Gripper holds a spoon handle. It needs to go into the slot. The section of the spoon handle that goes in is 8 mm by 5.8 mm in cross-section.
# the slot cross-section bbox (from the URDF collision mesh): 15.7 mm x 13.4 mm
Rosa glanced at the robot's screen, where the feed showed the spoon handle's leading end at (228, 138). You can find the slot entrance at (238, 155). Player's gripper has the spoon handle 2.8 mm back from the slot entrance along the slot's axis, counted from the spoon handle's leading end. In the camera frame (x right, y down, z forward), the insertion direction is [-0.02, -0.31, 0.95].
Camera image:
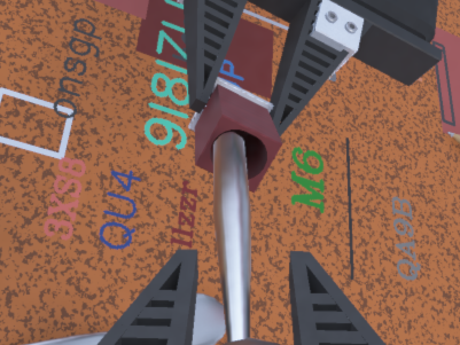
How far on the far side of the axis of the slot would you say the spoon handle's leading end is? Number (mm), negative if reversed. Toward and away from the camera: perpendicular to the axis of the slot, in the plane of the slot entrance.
-6.1

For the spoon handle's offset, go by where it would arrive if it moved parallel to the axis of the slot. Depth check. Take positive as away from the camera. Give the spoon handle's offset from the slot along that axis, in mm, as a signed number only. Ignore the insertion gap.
-6.1

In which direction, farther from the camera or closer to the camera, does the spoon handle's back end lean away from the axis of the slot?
Farther

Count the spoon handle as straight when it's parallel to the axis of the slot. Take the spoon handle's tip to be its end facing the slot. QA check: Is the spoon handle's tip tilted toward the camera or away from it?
The tip is tilted 9° toward the camera.

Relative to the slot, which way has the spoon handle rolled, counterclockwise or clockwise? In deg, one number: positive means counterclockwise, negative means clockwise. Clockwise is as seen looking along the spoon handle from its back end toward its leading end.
44

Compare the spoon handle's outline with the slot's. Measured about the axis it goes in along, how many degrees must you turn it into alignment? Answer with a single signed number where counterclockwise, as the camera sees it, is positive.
-44 degrees

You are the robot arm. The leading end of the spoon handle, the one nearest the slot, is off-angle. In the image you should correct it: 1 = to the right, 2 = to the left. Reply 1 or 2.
2

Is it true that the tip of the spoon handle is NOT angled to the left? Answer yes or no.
yes

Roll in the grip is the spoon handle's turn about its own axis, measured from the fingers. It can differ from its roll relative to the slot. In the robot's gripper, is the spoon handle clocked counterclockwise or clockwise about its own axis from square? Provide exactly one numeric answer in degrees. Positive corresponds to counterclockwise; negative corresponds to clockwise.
15

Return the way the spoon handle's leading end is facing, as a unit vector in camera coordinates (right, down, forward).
[0.01, -0.46, 0.89]

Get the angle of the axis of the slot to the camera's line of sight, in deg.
20

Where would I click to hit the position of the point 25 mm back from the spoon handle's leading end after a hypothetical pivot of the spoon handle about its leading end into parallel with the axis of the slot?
(234, 173)

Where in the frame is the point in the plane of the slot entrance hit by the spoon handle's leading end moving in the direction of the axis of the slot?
(227, 135)
